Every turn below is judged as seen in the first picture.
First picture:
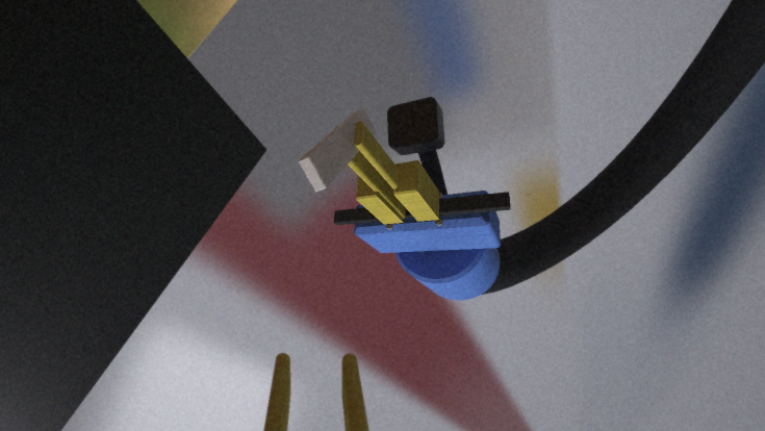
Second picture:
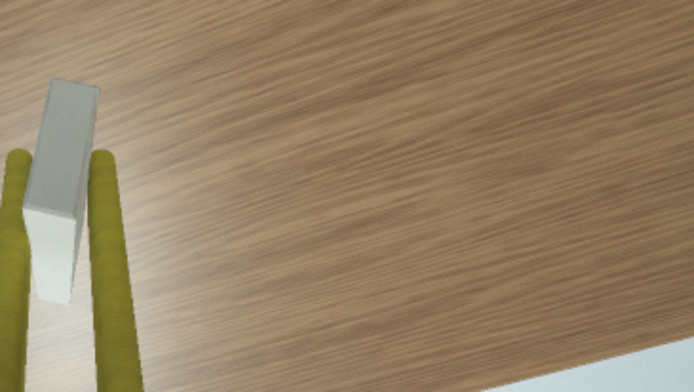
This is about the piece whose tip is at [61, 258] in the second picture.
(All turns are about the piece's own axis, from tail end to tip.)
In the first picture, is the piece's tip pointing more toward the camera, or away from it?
Toward
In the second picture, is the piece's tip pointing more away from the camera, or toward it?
Away
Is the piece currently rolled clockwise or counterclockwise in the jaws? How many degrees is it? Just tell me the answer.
Counterclockwise, 11.6°
